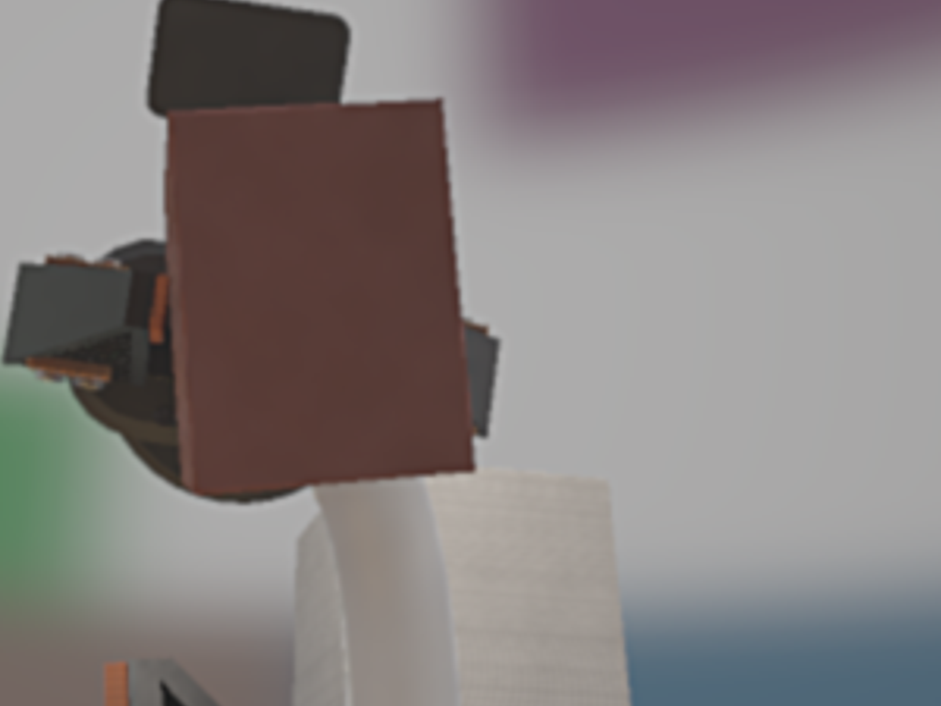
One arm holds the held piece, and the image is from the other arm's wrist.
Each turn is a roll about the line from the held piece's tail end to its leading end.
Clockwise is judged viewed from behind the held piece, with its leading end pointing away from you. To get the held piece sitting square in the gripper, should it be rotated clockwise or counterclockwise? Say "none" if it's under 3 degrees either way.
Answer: Counterclockwise
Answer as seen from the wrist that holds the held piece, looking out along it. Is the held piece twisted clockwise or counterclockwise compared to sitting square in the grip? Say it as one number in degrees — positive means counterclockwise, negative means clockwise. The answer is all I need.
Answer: -13
